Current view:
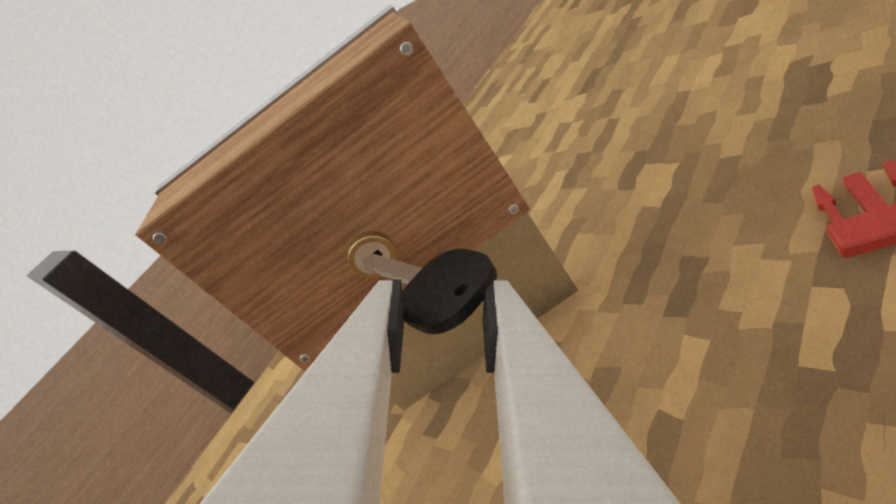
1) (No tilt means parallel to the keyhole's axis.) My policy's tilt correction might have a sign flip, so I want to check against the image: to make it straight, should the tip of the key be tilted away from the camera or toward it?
The tip should be tilted toward the camera.

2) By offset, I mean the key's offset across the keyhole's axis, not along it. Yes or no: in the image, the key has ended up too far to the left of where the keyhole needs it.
Yes

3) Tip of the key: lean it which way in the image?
Right

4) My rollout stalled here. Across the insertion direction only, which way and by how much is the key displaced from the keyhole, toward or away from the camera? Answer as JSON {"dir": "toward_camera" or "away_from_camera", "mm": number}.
{"dir": "toward_camera", "mm": 5.6}

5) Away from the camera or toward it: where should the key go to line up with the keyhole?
Away from it
